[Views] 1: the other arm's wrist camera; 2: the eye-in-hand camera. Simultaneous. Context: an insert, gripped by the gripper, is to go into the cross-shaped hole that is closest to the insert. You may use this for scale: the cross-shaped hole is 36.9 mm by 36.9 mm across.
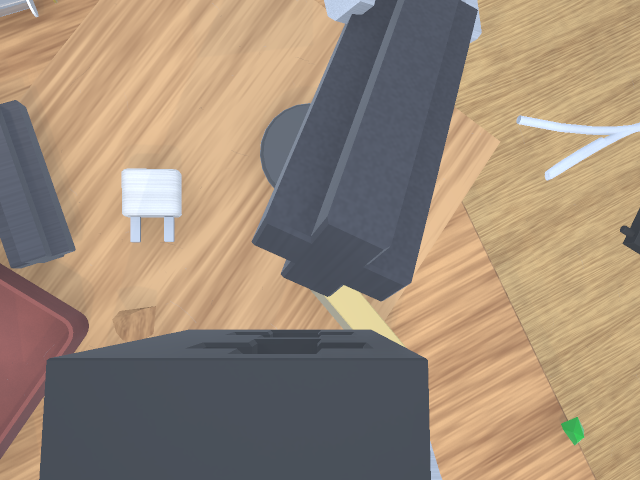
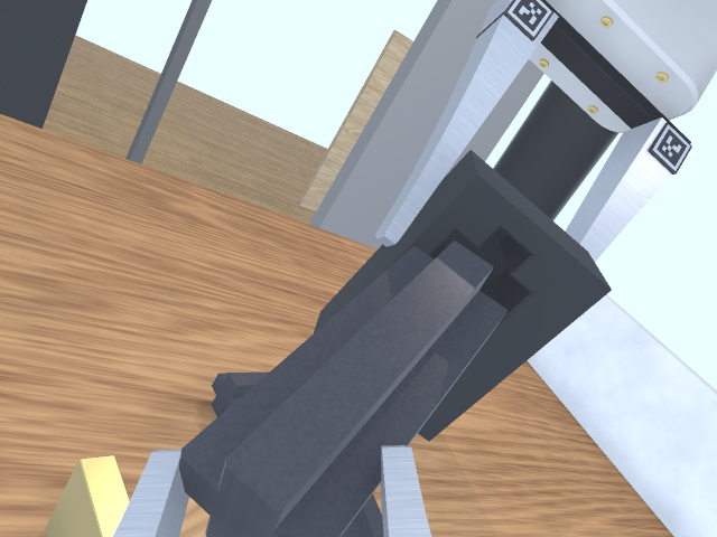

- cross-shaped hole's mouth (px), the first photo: x=282, y=345
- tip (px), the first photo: x=327, y=265
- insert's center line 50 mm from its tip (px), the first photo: x=379, y=112
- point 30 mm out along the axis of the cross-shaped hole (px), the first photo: x=283, y=211
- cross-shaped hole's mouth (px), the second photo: x=478, y=277
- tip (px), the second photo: x=452, y=290
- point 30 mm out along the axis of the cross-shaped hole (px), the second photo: x=486, y=320
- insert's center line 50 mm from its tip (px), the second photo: x=371, y=379
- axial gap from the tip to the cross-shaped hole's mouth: 18.0 mm
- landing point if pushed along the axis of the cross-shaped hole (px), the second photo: x=450, y=267
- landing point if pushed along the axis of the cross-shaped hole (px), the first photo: x=328, y=343

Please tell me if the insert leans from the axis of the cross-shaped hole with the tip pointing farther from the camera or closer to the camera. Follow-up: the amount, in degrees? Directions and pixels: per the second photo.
closer, 1 degree

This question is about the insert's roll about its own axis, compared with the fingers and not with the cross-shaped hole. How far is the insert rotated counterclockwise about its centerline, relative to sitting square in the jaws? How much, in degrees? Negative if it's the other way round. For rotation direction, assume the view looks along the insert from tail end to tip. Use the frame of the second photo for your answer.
-20

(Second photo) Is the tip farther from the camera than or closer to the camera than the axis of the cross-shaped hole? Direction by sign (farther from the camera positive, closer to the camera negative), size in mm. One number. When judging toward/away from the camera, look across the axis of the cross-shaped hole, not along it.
-5.5

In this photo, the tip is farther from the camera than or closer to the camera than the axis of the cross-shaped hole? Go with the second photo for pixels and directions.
closer

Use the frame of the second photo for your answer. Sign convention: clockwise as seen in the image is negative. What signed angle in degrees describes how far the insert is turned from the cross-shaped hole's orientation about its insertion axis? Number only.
17

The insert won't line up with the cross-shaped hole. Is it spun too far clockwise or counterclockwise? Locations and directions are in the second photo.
It's spun 17° too far counterclockwise.

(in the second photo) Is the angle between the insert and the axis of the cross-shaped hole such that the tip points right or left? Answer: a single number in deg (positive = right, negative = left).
28

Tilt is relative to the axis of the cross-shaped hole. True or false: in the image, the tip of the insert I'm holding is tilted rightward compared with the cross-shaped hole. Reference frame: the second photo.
True
